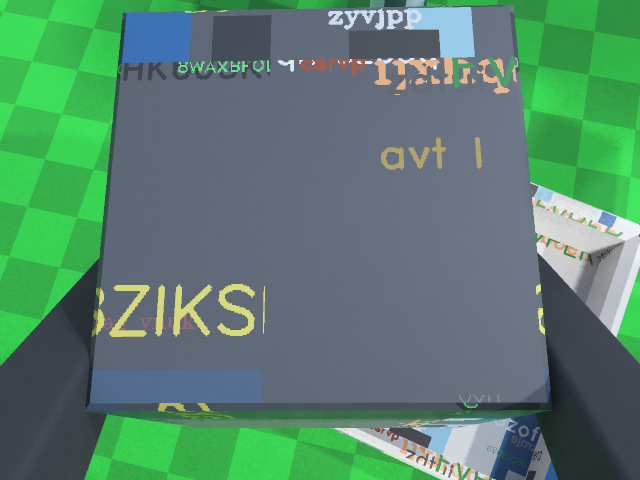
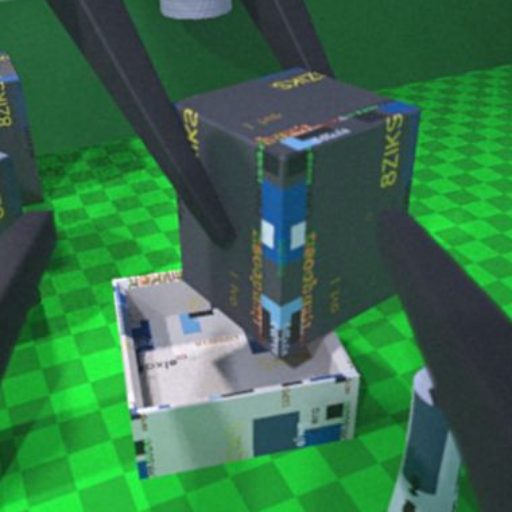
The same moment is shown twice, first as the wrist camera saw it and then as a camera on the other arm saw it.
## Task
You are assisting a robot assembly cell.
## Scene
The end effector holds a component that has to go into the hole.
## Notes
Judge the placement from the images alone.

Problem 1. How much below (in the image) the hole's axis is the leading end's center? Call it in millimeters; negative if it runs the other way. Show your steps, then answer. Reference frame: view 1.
Leading end at (327, 301), hole at (454, 305)
Gap along the axis ≈ 1.0 mm
Pushed straight in, it lands at (327, 302)
Its miss has a component of 3.3 px up in the image
Scale that way ≈ 5.36 px/mm
Offset = 3.3 / 5.36 = 0.6 mm
Answer: -0.6
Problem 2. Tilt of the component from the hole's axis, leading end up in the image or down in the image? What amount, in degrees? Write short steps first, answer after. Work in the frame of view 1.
Leading end at (327, 301)
50 mm back along its center line: (318, 211)
If it were straight, that would be at (318, 211)
The difference has a component of 0.0 px up in the image
At about 8.35 px/mm, that's 0.0 / 8.35 = 0.0 mm
Its top leans asin(0.0 / 50) = 0° that way
Answer: 0 degrees
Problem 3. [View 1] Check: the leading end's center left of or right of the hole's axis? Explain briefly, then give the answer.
Leading end at (327, 301), hole at (454, 305)
Gap along the axis ≈ 1.0 mm
Pushed straight in, it lands at (327, 302)
Its miss has a component of 126.7 px left
Scale that way ≈ 5.46 px/mm
Offset = 126.7 / 5.46 = 23.2 mm
Answer: left
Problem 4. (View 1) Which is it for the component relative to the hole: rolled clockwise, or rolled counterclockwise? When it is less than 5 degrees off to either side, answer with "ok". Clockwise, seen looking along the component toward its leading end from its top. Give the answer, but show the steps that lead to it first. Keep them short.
Across its leading end, its midline runs from (209, 302) to (445, 300)
Matched to the hole, that would run from (222, 255) to (437, 349)
So it's rolled about 24° counterclockwise
Answer: counterclockwise
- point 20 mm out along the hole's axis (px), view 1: (474, 279)
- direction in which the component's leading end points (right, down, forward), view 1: [0.03, 0.29, 0.96]
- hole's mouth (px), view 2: (222, 321)
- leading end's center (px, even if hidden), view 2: (287, 288)
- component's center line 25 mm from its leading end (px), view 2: (289, 215)
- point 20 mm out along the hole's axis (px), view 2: (220, 262)
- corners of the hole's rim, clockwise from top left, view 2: (124, 283), (283, 260), (341, 367), (142, 402)
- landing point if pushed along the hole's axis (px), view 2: (287, 291)
